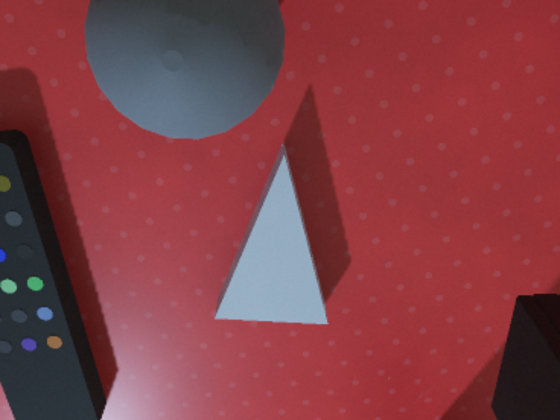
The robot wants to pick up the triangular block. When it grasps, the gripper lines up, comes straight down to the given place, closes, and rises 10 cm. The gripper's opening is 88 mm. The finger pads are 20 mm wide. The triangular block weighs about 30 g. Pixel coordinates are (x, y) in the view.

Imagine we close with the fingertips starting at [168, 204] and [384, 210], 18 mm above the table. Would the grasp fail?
Yes
